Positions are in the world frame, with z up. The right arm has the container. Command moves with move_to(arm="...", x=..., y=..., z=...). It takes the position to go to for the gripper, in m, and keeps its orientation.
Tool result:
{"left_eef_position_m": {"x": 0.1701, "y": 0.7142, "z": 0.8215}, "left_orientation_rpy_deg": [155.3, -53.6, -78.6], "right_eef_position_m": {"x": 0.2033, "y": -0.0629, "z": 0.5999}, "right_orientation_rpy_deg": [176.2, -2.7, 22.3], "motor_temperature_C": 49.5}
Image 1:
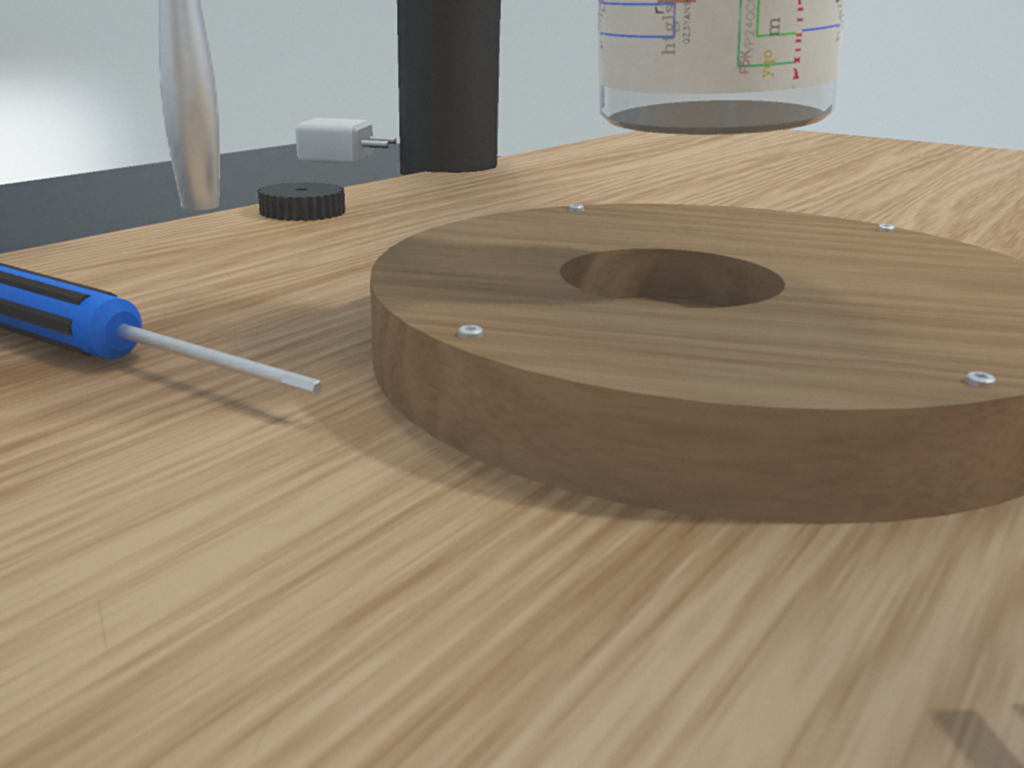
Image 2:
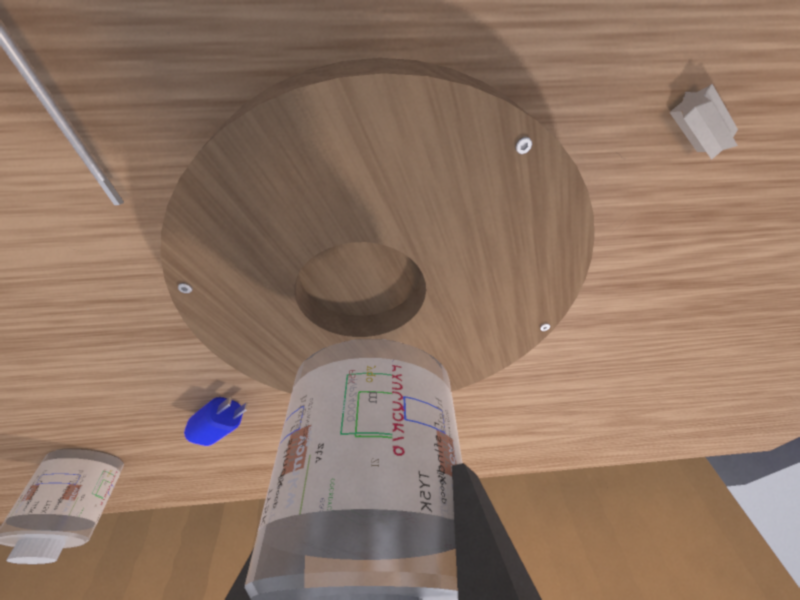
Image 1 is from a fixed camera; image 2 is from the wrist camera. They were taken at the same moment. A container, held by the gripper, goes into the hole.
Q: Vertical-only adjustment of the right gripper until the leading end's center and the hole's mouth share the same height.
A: move_to(arm="right", x=0.2033, y=-0.0629, z=0.5568)
